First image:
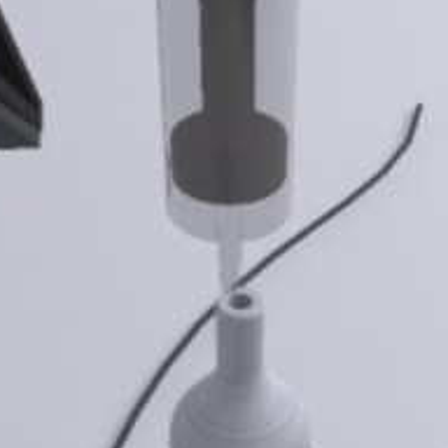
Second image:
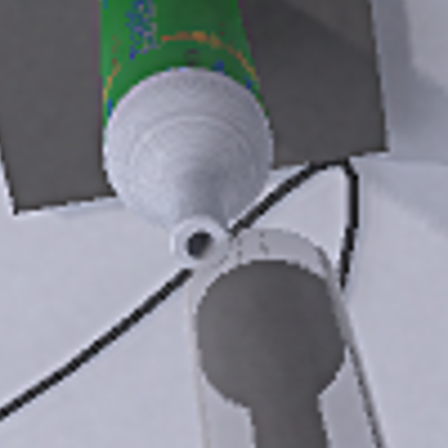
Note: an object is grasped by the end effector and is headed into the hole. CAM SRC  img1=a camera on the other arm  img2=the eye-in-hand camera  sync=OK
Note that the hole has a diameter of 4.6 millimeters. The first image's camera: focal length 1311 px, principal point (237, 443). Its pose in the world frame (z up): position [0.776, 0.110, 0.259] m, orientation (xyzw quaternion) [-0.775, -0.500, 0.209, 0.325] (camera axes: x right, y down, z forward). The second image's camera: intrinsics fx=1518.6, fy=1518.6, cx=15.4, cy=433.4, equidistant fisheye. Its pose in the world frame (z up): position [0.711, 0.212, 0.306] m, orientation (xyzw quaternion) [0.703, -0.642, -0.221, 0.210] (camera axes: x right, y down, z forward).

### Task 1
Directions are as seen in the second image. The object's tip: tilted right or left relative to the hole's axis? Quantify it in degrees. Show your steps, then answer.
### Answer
Tip at (249, 237)
30 mm back along its center line: (274, 355)
If it were straight, that would be at (271, 356)
The difference has a component of 2.5 px right
At about 8.39 px/mm, that's 2.5 / 8.39 = 0.3 mm
Its tail end leans asin(0.3 / 30) = 1° that way, so its tip points left
Final answer: Left, 1 degree

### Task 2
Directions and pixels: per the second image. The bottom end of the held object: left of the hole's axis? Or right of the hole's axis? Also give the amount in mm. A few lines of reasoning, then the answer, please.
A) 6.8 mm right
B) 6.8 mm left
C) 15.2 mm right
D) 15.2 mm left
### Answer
Tip at (249, 237), hole at (201, 245)
Gap along the axis ≈ 9.5 mm
Pushed straight in, it lands at (243, 206)
Its miss has a component of 47.9 px right
Scale that way ≈ 7.03 px/mm
Offset = 47.9 / 7.03 = 6.8 mm
Final answer: A

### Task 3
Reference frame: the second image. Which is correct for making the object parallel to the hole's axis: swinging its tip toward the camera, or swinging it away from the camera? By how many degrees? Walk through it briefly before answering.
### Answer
If it were straight, the object would be seen about 29° from end-on
It's seen about 28° from end-on
Its tail end leans 29 - 28 = 1° toward the camera, so its tip points away from the camera
Final answer: Toward, 1 degree

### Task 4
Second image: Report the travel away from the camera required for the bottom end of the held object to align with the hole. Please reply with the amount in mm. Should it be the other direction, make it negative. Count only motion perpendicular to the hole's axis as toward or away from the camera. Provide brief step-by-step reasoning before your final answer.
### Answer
The second image: tip at (249, 237), hole at (201, 245)
The first image: tip at (230, 287), hole at (240, 301)
Let g be the gap along the axis, d the offset away from the second image's camera, and s the offset to the right in the second image
s ≈ 6.8 mm
In the second image it looks -0.2 mm out along the axis: 0.48 g + 0.88 d - 0.03 s = -0.2
In the first image it looks 2.2 mm out along the axis: 0.78 g + 0.47 d - 0.41 s = 2.2
Solving: g = 9.5 mm, d = -5.2 mm
Final answer: 5.2
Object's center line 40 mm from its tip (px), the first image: (228, 69)
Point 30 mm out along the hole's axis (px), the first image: (240, 153)
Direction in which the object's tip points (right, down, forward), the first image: [0.00, 0.71, 0.71]
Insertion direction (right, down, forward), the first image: [0.00, 0.71, 0.70]
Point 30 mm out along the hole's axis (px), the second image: (215, 358)
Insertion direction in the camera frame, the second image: [0.04, -0.58, 0.81]
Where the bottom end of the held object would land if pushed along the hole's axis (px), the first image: (230, 332)

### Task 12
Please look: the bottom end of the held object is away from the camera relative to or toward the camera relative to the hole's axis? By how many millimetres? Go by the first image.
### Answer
Toward, 8.4 mm
